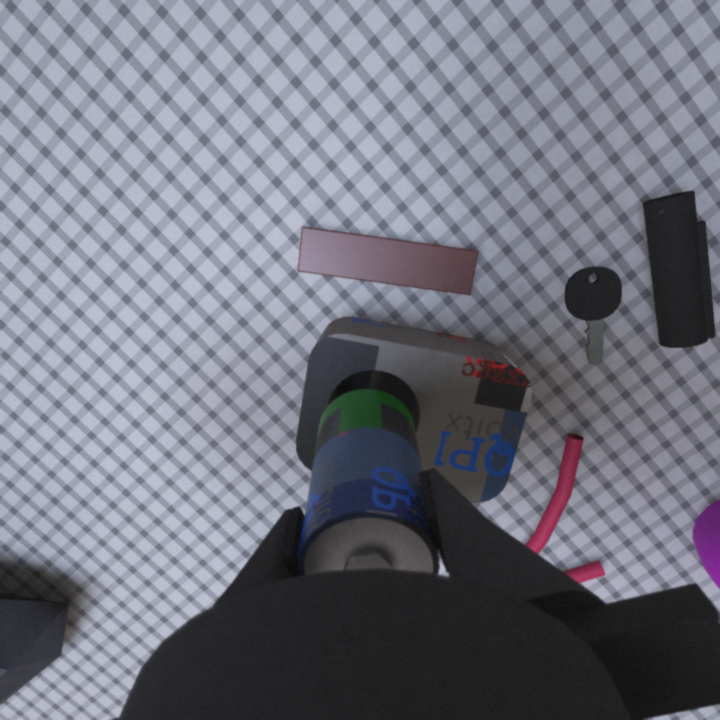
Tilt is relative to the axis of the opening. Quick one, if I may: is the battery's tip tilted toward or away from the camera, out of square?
Toward
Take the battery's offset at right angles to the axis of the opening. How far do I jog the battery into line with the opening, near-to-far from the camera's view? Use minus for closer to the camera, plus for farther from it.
-4 mm
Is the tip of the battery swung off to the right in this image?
No.
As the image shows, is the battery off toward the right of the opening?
No
